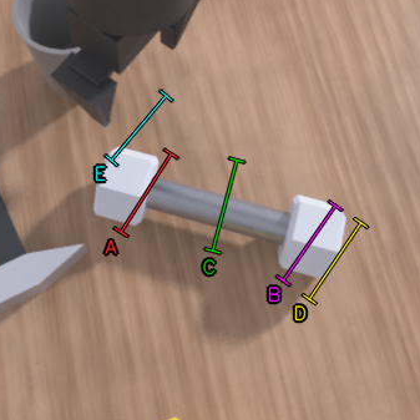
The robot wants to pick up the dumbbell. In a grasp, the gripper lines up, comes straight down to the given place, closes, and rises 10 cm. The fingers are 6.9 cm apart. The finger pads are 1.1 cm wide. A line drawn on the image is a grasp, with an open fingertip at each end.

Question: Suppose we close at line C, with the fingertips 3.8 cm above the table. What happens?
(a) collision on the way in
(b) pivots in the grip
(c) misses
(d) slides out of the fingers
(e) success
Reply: c
